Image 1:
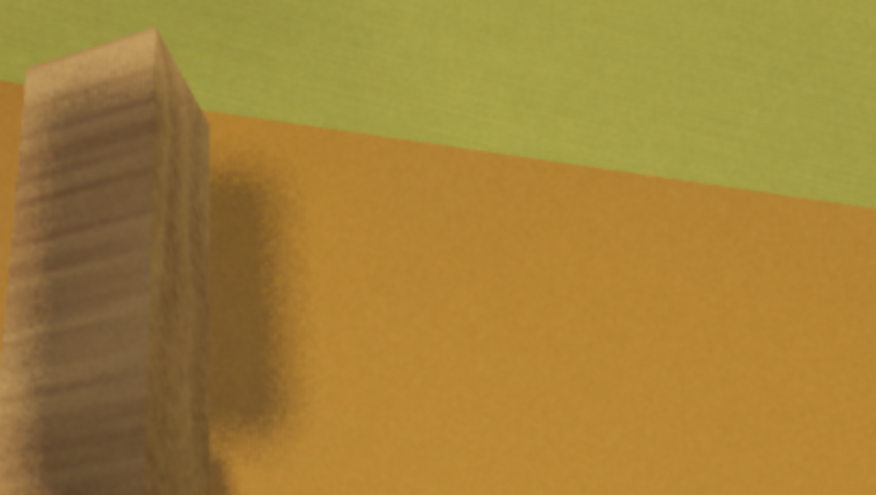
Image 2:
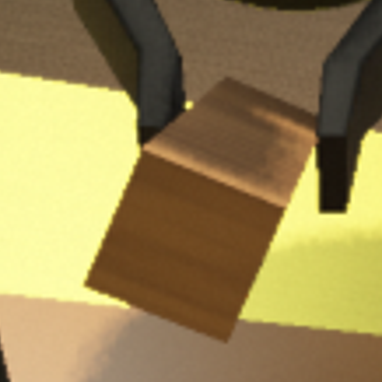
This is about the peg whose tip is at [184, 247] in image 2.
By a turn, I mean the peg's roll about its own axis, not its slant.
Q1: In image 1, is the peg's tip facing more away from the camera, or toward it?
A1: Away

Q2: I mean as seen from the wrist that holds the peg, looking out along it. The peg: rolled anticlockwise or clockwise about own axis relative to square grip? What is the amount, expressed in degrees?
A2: 21 degrees anticlockwise

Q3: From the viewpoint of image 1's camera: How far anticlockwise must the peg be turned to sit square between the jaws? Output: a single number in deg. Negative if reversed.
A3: -21

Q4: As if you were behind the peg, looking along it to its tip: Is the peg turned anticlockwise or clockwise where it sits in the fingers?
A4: Anticlockwise

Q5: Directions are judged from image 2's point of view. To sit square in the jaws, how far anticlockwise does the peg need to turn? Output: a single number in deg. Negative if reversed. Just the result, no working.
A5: 21
